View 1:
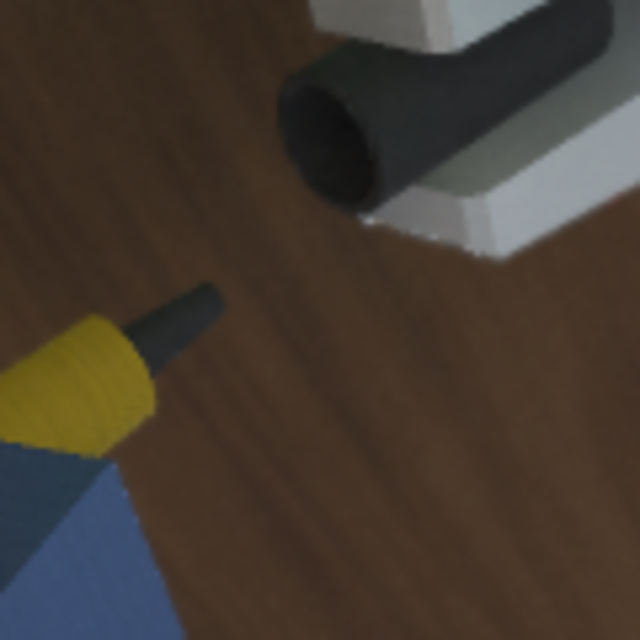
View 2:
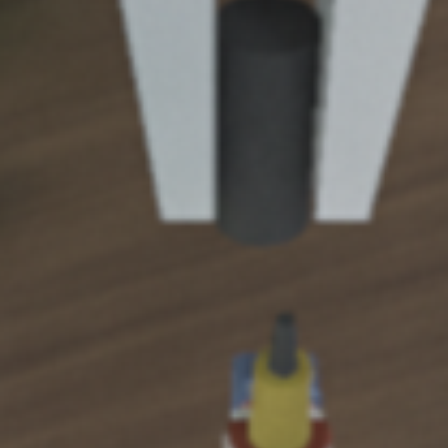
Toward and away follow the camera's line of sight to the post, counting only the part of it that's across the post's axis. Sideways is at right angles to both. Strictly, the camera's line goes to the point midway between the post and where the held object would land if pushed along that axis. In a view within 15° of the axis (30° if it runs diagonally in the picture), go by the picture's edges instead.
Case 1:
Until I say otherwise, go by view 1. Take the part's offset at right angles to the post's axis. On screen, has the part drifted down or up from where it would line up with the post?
Up
